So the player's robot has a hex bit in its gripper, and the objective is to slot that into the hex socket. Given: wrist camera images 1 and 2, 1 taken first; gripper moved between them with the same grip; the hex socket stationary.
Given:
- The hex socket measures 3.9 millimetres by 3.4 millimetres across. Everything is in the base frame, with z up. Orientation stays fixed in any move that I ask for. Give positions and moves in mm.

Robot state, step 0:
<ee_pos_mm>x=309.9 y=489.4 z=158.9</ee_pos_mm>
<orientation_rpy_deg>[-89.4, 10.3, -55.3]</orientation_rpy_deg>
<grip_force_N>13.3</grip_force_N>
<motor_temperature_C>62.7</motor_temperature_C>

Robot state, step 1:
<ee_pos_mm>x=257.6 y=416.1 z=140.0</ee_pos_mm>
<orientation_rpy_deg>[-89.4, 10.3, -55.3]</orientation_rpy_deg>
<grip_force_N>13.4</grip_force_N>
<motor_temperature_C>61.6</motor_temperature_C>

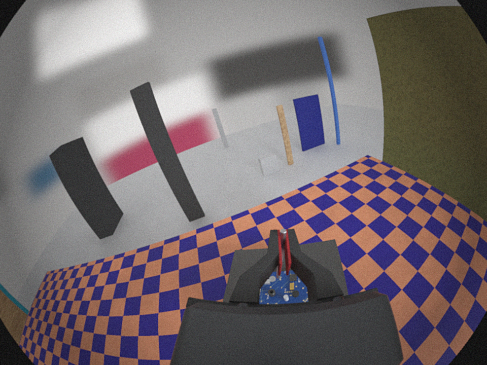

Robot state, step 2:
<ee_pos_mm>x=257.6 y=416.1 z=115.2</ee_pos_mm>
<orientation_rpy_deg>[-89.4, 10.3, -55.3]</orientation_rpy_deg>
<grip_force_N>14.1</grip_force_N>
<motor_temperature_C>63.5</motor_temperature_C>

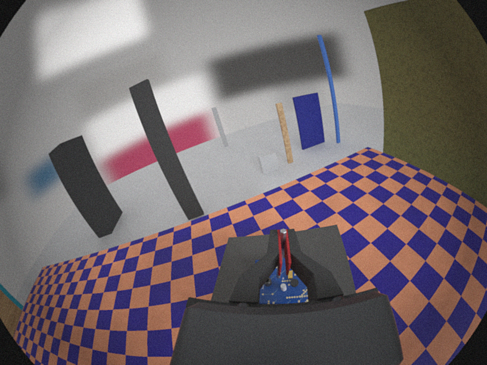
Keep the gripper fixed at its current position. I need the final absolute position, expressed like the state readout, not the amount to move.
x=257.6 y=416.1 z=115.2
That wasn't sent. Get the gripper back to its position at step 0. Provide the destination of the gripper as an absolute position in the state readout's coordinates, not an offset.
x=309.9 y=489.4 z=158.9
